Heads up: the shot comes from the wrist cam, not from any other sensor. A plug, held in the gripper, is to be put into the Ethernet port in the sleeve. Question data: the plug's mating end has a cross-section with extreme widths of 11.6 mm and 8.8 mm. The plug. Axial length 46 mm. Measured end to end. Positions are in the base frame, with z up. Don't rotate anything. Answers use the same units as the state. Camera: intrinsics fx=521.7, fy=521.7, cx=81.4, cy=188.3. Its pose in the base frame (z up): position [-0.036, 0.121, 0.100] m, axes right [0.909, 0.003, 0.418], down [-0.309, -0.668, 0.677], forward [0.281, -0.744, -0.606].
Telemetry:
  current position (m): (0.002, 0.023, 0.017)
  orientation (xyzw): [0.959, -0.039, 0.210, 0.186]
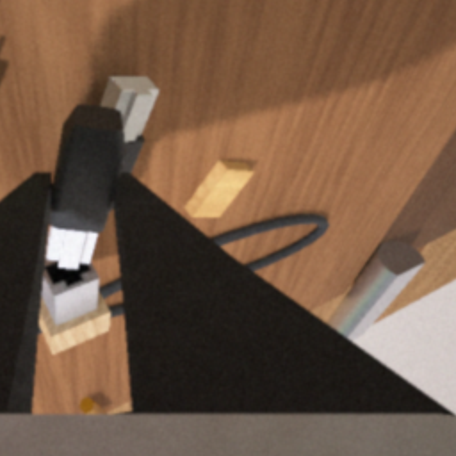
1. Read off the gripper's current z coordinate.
0.017 m

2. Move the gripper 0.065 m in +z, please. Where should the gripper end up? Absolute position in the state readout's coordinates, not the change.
(0.002, 0.023, 0.082)
